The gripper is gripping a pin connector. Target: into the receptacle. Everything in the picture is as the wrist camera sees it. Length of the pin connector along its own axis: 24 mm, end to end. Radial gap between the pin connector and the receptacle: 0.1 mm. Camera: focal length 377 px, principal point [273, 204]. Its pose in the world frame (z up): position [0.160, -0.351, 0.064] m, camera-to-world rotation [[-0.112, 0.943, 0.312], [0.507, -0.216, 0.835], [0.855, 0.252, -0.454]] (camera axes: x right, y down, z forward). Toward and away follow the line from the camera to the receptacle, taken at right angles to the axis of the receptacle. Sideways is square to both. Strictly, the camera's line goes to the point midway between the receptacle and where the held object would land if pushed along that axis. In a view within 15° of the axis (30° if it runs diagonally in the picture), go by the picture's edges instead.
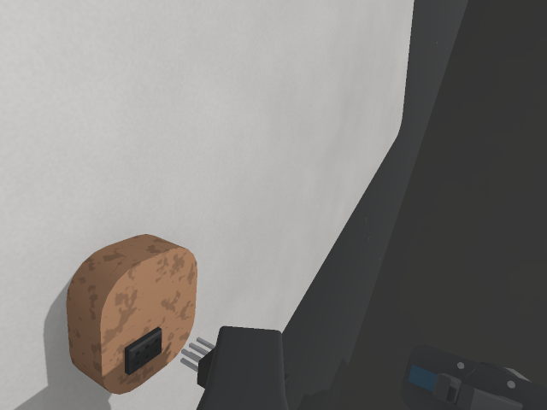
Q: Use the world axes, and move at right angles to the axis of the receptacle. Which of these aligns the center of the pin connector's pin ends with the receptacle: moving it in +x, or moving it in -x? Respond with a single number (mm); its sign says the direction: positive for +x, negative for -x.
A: -2.4
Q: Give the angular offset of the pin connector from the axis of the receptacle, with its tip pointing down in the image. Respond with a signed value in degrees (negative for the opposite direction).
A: 0
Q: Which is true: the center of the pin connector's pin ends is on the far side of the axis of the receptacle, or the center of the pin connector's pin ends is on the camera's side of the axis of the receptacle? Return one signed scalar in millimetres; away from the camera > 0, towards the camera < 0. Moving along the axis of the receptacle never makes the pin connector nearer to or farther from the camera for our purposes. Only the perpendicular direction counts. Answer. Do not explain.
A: +7.4
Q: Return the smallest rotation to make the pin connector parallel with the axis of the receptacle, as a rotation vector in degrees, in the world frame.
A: [1, -1, 0]
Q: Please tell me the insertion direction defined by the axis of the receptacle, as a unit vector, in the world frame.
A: [0.00, 0.00, -1.00]
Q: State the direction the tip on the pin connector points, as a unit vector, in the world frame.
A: [-0.03, -0.01, -1.00]
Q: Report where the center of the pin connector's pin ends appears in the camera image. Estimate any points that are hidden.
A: [189, 349]
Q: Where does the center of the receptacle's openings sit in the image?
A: [147, 352]
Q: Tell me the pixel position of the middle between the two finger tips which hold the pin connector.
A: [247, 367]
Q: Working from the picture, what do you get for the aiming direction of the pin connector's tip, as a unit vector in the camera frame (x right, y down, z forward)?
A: [-0.86, -0.27, 0.44]
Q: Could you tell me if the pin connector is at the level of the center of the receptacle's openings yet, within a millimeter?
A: no
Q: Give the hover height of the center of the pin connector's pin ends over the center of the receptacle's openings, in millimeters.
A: 4.4 mm
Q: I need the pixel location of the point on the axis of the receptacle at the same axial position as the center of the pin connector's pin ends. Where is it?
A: [162, 361]
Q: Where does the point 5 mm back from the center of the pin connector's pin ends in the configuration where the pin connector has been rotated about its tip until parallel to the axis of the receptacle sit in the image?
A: [206, 358]
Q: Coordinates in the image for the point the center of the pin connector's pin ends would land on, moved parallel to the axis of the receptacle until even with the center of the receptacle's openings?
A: [175, 341]
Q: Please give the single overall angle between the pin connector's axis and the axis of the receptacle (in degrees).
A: 2°
